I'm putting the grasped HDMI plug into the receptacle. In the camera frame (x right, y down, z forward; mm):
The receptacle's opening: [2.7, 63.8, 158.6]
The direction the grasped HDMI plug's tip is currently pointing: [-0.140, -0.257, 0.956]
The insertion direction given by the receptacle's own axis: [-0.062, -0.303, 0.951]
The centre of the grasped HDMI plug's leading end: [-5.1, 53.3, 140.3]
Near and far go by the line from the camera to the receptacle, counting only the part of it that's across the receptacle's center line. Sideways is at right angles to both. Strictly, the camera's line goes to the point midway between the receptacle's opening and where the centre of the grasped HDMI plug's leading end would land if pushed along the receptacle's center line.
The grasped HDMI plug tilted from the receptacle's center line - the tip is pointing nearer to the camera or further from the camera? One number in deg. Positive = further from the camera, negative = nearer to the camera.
2
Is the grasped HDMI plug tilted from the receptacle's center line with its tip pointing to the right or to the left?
Left
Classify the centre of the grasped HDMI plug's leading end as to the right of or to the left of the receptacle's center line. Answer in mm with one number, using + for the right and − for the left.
-7.6
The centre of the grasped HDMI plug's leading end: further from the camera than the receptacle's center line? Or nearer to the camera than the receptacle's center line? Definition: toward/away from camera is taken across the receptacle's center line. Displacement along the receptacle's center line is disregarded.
Nearer
